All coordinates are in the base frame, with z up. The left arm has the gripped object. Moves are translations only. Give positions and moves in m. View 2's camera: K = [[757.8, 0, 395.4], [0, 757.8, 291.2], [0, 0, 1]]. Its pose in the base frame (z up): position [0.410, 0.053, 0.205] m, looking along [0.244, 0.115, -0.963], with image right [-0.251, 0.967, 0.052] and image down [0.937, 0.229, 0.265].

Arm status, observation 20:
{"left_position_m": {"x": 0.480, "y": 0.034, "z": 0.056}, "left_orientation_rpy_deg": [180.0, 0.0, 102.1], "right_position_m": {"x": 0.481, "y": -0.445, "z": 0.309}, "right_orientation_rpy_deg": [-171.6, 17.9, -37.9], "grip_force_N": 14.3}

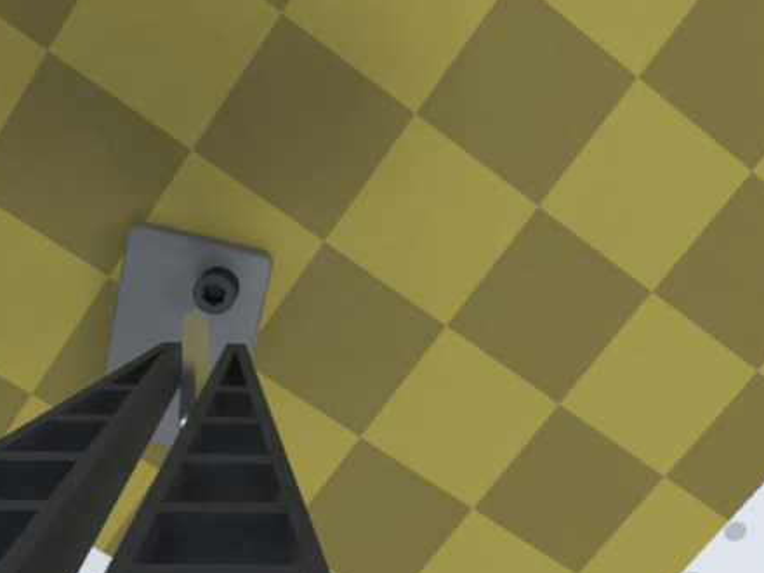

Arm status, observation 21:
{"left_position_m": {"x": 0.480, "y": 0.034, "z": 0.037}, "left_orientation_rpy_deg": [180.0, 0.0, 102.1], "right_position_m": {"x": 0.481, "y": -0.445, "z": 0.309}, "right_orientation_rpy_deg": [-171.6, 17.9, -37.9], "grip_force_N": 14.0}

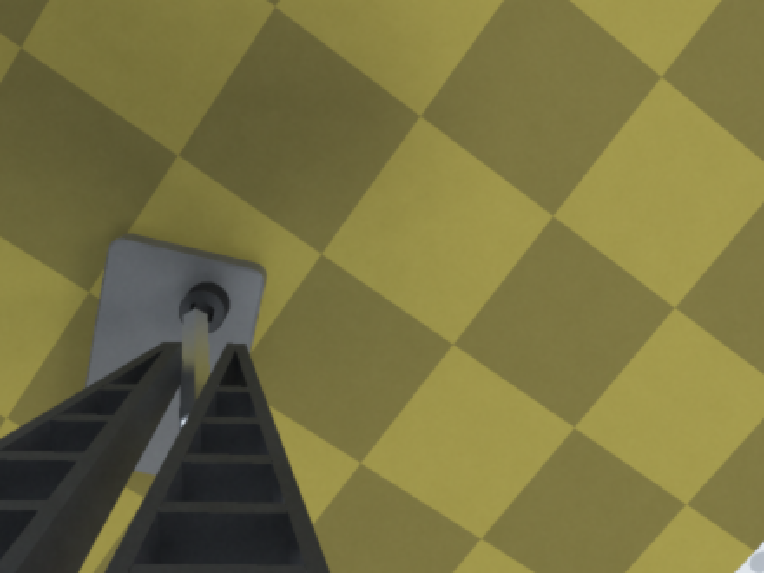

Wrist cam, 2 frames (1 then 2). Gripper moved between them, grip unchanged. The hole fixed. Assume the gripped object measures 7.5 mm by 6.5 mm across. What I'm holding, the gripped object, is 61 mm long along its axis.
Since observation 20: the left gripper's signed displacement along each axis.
{"x": 0.000, "y": 0.000, "z": -0.019}
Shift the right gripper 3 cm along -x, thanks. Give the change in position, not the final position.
{"x": -0.030, "y": 0.000, "z": 0.000}
